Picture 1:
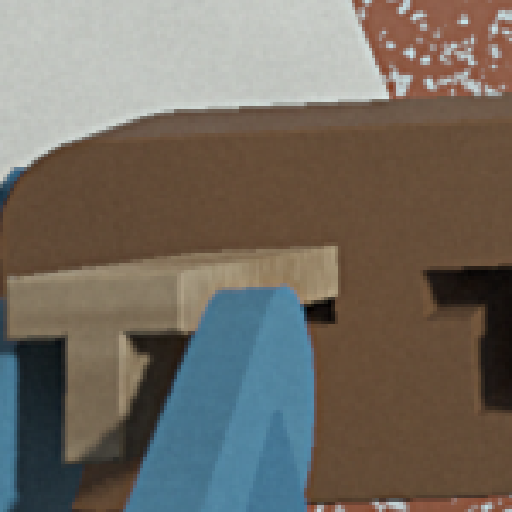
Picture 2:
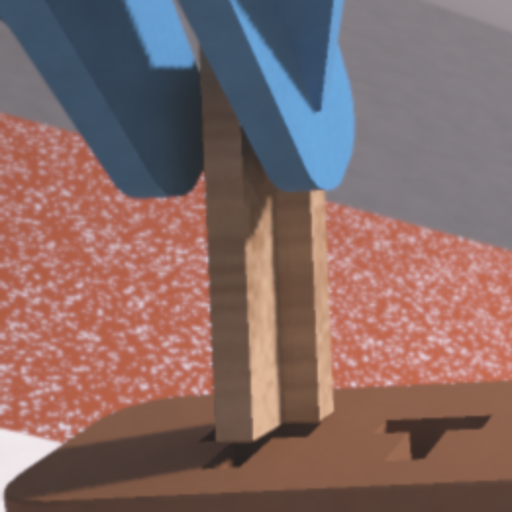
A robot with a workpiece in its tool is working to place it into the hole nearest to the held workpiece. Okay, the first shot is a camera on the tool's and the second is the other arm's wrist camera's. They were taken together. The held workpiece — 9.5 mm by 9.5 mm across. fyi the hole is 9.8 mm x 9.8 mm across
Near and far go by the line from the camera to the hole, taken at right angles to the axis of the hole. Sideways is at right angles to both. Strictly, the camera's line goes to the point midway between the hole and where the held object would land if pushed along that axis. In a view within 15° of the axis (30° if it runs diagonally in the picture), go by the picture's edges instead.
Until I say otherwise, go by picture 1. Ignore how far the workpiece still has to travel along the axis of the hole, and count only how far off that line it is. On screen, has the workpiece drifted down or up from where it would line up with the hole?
Up
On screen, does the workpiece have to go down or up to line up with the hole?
Down
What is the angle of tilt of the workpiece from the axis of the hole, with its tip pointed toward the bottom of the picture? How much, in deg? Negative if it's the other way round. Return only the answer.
+7
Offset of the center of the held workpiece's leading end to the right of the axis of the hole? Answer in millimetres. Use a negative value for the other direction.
+0.4
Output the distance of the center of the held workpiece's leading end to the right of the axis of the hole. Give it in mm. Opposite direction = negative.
+0.4
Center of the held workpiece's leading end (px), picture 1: (267, 323)
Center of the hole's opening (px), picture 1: (264, 351)
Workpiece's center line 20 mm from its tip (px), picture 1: (177, 346)
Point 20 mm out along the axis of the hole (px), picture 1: (171, 422)
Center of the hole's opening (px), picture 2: (245, 446)
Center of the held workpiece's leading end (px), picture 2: (259, 429)
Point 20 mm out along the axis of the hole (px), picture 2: (219, 224)
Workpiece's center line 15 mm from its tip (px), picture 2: (252, 261)
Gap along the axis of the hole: 0.8 mm
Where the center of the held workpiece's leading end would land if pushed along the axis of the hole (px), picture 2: (260, 437)
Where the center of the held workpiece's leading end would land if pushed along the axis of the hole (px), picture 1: (270, 320)
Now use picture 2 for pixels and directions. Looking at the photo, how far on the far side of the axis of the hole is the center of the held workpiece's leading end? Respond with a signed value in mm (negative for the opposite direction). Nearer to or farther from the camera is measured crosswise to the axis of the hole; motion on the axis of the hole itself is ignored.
+1.6
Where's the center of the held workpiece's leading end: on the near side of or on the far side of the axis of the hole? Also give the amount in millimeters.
1.6 mm to the far side
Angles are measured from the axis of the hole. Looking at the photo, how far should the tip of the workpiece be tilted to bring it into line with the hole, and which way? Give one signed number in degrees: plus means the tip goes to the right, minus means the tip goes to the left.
4°
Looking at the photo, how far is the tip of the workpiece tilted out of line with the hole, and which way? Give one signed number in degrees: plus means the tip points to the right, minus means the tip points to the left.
-4°
